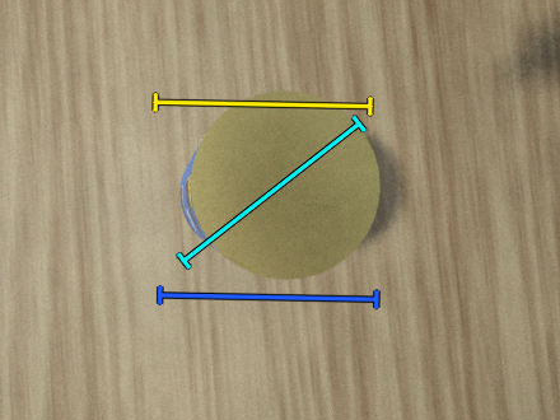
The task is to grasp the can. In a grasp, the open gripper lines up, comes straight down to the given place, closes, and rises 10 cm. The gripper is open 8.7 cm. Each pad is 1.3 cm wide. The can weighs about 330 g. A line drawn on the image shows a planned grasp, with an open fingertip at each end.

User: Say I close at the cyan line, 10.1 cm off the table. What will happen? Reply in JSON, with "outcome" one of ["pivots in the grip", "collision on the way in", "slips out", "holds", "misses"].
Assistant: {"outcome": "holds"}
